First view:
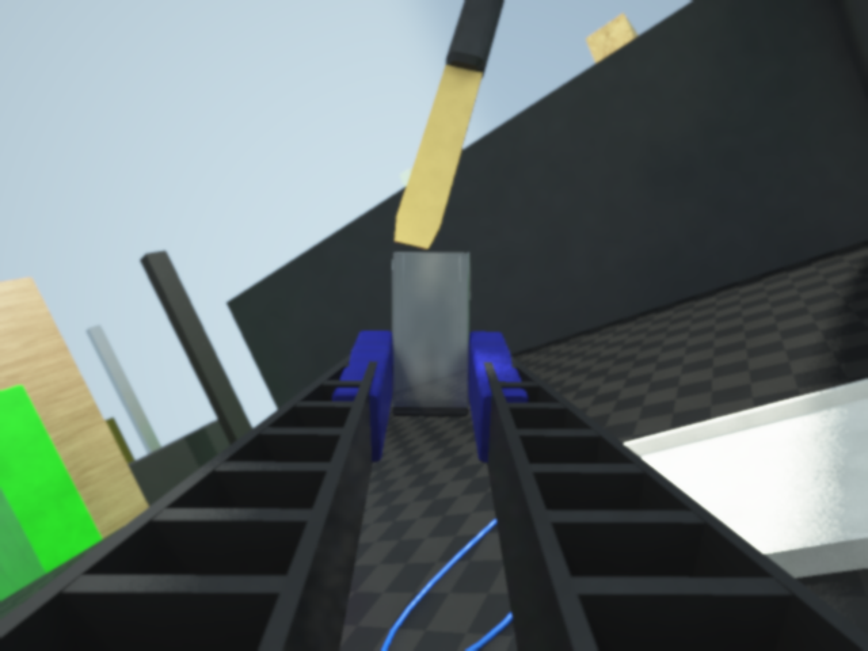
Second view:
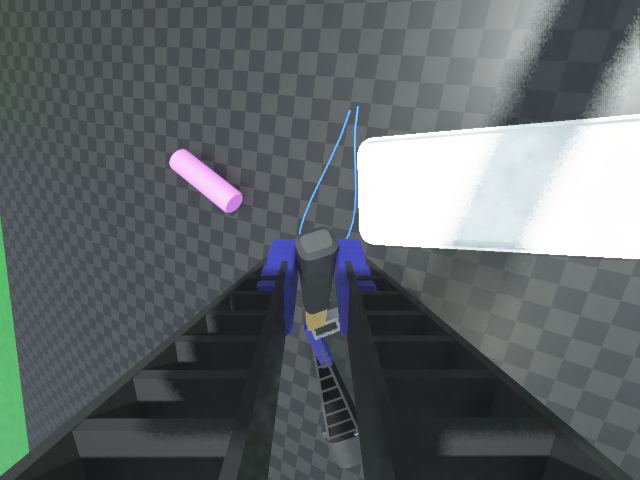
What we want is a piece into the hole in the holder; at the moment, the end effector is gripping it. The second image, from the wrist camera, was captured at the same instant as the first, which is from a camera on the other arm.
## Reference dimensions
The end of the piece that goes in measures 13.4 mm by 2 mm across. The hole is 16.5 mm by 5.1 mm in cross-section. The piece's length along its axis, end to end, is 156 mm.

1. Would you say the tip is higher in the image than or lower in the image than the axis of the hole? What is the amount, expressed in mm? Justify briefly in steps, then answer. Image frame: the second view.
Tip at (316, 328), hole at (325, 328)
Gap along the axis ≈ 3.2 mm
Pushed straight in, it lands at (316, 327)
Its miss has a component of 1.5 px up in the image
Scale that way ≈ 1.34 px/mm
Offset = 1.5 / 1.34 = 1.1 mm
So: 1.1 mm higher
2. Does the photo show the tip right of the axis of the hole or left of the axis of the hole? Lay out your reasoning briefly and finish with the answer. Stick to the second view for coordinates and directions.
Tip at (316, 328), hole at (325, 328)
Gap along the axis ≈ 3.2 mm
Pushed straight in, it lands at (316, 327)
Its miss has a component of 9.2 px left
Scale that way ≈ 1.33 px/mm
Offset = 9.2 / 1.33 = 6.9 mm
So: Left
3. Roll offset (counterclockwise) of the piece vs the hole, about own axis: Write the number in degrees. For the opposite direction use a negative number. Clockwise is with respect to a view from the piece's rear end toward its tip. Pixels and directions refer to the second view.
-1
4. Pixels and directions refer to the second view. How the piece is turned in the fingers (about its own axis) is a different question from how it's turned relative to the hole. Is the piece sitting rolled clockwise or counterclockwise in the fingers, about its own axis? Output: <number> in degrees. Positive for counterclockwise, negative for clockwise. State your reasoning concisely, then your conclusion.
Across its tip, its midline runs from (309, 330) to (322, 325)
Square in the fingers, that would run from (309, 328) to (323, 328)
So it's rolled about 19° counterclockwise
So: +19
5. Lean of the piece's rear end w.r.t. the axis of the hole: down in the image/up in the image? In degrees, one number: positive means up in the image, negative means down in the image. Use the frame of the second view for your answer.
+24
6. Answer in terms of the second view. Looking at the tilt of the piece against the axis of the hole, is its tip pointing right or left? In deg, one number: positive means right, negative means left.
-5
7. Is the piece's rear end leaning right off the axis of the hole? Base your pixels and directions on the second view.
Yes
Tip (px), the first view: (411, 245)
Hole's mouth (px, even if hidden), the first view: (431, 254)
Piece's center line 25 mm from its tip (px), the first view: (431, 177)
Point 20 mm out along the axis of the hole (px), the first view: (432, 185)
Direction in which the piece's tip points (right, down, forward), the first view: [-0.24, 0.91, -0.34]
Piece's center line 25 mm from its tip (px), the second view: (316, 321)
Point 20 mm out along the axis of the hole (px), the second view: (323, 335)
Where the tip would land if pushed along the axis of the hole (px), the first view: (411, 256)
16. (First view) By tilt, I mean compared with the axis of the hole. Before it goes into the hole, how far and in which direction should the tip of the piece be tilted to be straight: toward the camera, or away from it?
21° away from the camera
